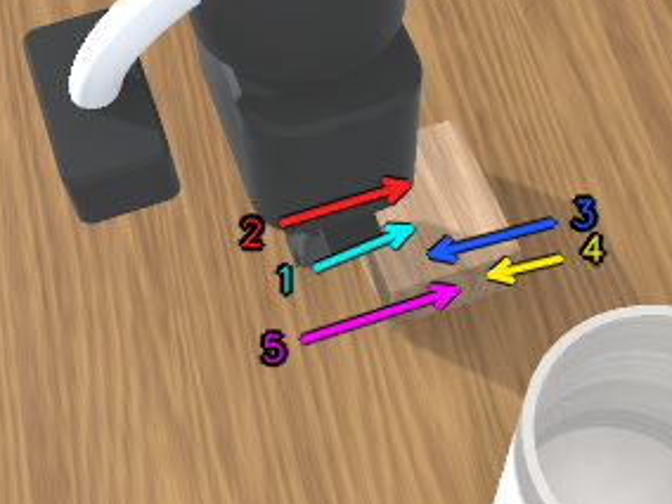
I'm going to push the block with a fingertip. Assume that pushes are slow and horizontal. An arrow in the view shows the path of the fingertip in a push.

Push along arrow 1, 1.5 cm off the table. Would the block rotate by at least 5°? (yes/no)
no
